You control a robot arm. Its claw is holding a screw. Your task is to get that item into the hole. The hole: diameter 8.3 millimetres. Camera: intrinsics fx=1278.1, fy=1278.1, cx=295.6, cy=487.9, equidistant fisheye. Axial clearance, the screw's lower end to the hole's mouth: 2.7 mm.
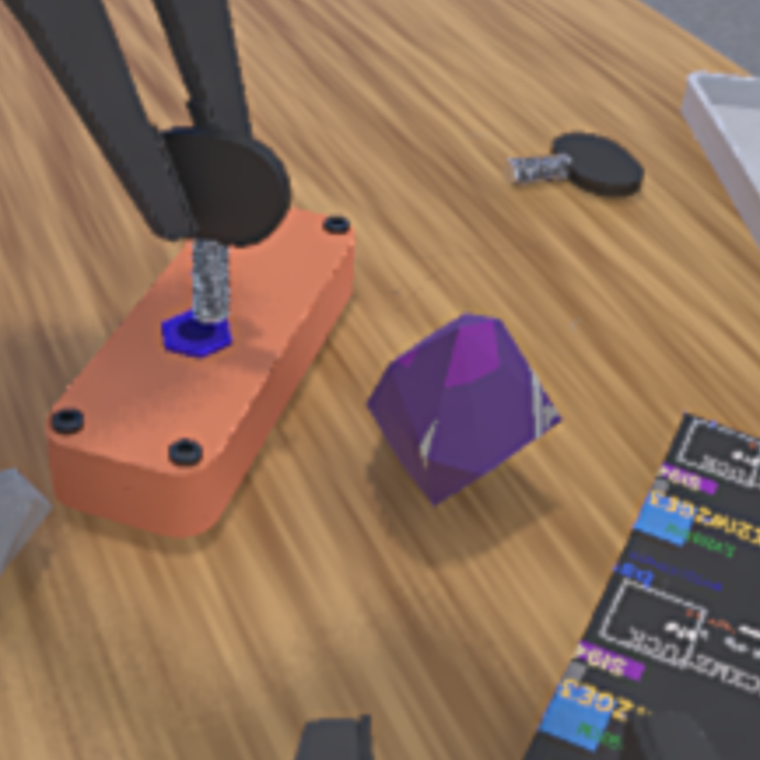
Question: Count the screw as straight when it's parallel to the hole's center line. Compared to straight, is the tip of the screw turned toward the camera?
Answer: Yes
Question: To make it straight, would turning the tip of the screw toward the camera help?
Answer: No
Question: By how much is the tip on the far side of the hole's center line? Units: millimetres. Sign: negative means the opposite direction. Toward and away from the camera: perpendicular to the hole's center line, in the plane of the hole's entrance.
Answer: 1.9
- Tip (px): (211, 313)
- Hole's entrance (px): (196, 329)
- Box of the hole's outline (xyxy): [176, 318, 215, 341]
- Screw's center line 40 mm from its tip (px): (210, 136)
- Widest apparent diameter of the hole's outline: 39 px
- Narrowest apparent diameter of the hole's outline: 23 px
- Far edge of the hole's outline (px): (196, 318)
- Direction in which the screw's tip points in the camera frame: [-0.03, 0.79, 0.61]
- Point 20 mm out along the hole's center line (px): (195, 248)
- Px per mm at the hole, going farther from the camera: 2.8
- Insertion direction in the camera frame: [-0.04, 0.74, 0.67]
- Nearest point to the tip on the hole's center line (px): (196, 318)
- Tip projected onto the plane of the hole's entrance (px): (211, 324)
